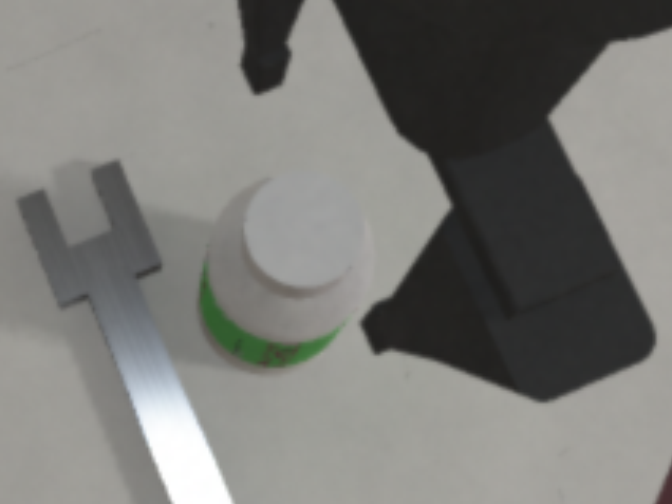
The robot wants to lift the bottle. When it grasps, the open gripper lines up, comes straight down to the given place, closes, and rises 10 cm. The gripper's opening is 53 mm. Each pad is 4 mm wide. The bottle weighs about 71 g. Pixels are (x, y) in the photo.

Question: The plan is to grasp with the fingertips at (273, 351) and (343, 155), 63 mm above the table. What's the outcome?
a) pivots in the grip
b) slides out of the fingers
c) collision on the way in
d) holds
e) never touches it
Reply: d
